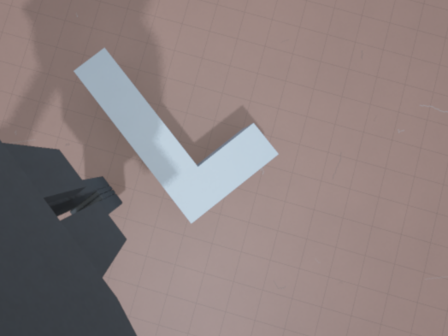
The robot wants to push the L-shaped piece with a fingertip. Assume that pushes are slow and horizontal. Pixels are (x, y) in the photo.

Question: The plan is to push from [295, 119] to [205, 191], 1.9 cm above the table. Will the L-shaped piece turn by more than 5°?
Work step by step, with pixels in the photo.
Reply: In the photo, it goes mostly left.
The center of mass is at [171, 142].
The push's line passes below the center of mass.
Pushing left, below the center of mass, turns it clockwise.
Answer: Yes.
